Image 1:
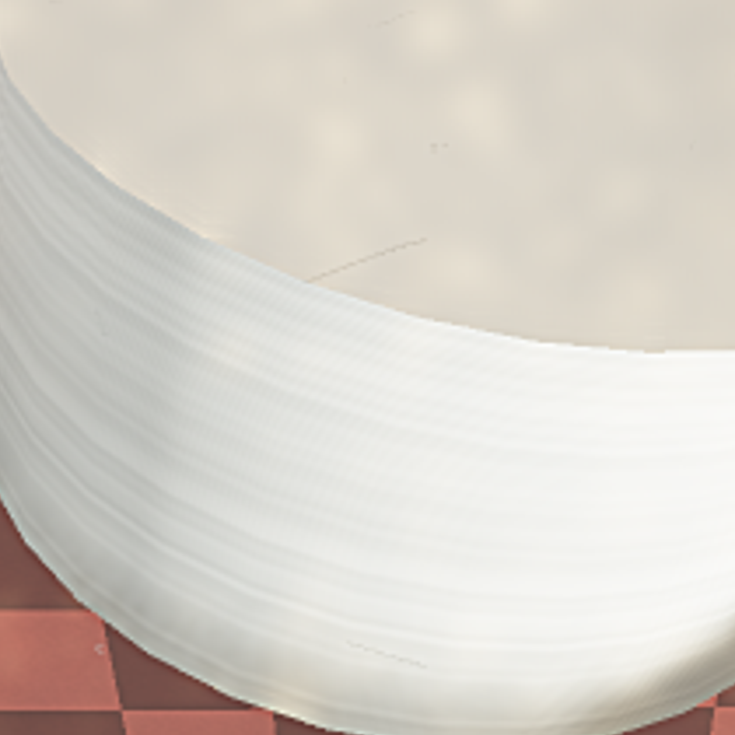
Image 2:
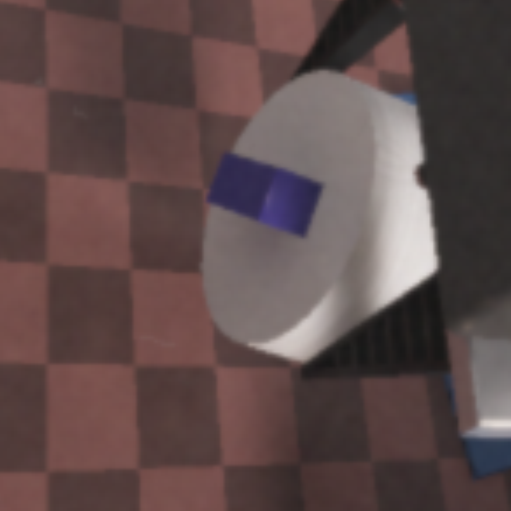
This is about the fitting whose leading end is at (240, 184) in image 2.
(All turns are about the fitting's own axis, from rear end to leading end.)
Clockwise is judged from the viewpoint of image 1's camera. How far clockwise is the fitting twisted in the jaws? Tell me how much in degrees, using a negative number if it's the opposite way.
-32
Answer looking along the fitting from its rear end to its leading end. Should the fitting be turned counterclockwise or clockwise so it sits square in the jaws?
Clockwise
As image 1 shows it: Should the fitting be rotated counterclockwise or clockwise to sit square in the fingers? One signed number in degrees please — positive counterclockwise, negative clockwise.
-32
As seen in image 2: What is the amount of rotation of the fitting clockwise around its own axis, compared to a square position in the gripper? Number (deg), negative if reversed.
32
